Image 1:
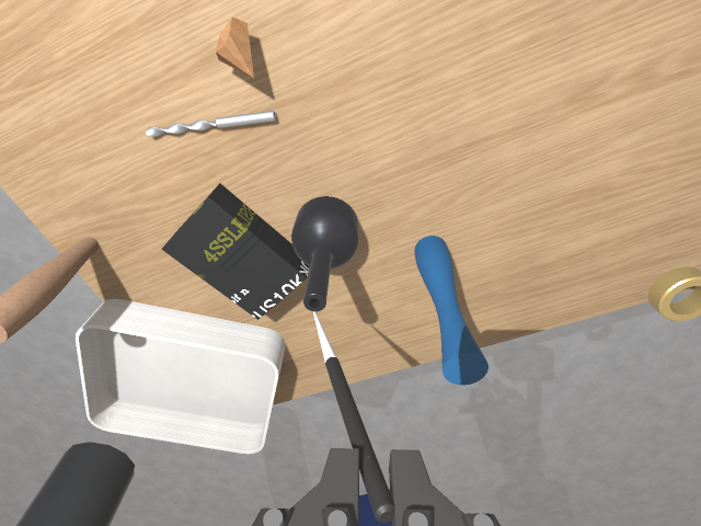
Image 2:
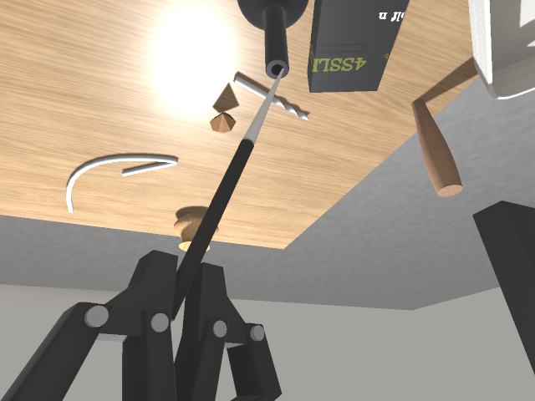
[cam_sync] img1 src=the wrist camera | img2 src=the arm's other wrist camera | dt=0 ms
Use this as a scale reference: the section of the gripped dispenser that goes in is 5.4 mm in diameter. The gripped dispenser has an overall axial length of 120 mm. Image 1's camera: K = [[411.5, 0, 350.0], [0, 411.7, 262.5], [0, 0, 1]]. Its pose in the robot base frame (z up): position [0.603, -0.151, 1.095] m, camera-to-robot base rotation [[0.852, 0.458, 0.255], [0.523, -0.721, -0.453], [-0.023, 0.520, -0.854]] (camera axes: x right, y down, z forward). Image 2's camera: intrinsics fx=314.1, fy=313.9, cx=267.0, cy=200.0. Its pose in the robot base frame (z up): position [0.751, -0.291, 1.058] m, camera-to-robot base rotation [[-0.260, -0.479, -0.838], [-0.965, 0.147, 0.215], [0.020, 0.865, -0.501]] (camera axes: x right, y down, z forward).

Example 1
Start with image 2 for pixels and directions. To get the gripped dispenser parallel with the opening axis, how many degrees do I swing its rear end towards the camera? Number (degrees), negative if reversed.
-2
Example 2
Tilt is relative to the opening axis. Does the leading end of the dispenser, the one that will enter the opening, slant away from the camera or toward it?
away
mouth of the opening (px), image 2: (277, 69)
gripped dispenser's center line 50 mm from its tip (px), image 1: (332, 364)
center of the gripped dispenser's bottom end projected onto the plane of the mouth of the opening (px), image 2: (282, 65)
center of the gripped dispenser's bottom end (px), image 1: (314, 312)
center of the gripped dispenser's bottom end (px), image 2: (283, 69)
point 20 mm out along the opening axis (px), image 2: (278, 98)
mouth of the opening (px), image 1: (314, 303)
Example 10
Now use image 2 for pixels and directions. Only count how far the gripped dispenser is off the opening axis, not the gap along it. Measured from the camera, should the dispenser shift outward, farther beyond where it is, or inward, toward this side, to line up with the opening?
Outward
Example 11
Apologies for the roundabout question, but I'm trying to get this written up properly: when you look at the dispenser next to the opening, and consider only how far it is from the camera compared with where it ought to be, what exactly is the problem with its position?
It's too close to the camera
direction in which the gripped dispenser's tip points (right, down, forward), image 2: [0.32, -0.82, 0.48]
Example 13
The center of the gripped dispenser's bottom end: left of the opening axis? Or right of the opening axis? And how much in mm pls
right, 2.8 mm
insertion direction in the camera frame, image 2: [-0.02, -0.87, 0.50]
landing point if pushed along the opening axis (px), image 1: (314, 308)
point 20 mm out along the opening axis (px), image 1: (310, 328)
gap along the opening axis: 3.0 mm
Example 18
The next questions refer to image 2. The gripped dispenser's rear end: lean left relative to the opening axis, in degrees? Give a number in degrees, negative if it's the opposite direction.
19
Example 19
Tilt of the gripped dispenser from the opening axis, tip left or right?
right
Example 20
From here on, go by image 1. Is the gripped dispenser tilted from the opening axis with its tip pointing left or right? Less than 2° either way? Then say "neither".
left
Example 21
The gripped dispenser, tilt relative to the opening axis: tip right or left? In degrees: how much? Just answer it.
left, 12°
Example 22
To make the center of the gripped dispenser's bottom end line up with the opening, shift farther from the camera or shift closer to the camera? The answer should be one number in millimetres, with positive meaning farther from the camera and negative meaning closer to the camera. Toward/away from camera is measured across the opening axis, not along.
-3.6
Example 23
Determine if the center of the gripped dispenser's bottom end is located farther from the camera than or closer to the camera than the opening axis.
farther
